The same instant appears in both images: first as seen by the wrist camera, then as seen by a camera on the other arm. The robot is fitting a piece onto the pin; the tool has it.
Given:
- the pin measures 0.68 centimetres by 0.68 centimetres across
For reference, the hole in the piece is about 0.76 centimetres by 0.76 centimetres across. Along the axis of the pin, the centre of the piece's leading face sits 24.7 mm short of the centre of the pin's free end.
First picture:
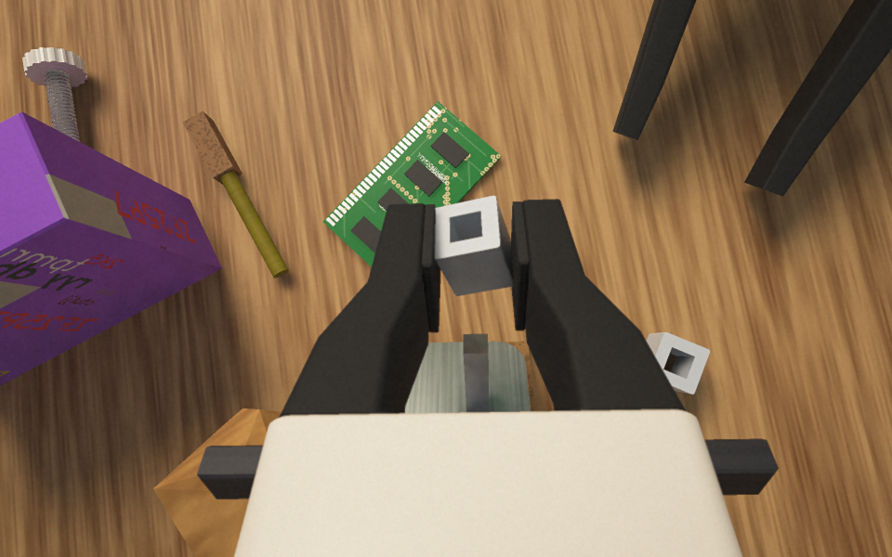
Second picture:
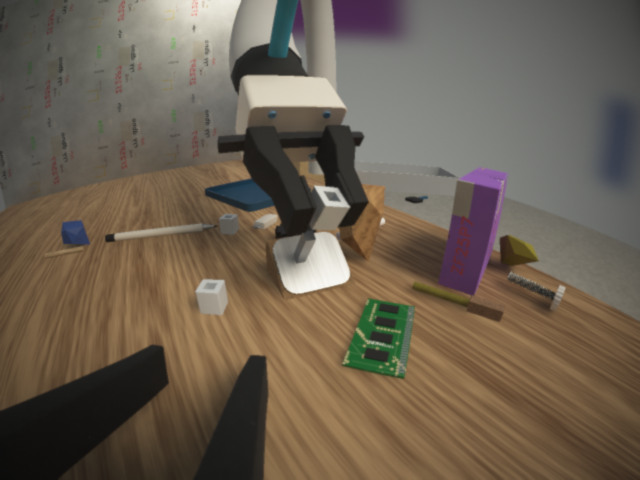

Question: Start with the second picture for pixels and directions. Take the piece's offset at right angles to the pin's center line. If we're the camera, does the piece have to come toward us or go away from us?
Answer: away from us

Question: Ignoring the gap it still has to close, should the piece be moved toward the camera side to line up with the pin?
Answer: No

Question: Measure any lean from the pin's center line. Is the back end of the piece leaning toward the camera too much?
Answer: No

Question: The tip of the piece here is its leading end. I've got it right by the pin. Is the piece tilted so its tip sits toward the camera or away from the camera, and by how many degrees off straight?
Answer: Tip toward the camera, 17°

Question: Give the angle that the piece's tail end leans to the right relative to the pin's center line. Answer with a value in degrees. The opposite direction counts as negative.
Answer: 4

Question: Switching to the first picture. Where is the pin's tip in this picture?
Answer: x=475, y=343

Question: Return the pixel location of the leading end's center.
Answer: x=483, y=266

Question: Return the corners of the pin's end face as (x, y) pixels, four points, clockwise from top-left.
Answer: x=463, y=334, x=487, y=333, x=488, y=353, x=463, y=353

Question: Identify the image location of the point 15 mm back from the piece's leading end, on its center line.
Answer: x=467, y=230

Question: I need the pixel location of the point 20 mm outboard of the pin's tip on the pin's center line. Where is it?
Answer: x=474, y=294

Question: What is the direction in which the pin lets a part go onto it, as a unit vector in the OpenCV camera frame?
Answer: [0.05, 0.70, 0.71]

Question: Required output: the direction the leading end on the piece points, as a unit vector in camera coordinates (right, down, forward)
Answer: [0.29, 0.54, 0.79]

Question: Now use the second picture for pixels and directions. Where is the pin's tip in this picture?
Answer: x=309, y=235

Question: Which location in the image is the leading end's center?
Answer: x=318, y=219

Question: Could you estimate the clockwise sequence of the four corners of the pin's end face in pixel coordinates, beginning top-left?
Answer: x=302, y=231, x=312, y=230, x=316, y=239, x=305, y=241

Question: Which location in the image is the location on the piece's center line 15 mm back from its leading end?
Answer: x=330, y=198

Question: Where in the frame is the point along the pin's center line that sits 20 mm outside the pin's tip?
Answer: x=317, y=216

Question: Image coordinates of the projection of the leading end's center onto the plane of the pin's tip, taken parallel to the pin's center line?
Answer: x=308, y=243

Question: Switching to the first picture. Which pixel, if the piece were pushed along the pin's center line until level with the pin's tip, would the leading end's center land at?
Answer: x=484, y=329

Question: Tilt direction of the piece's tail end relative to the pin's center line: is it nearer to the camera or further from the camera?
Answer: Nearer

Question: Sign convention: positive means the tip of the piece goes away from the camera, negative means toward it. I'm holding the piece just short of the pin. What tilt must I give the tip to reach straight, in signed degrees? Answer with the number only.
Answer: -11

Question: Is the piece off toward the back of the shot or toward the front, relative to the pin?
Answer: Toward the back

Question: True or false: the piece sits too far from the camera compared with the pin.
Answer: True
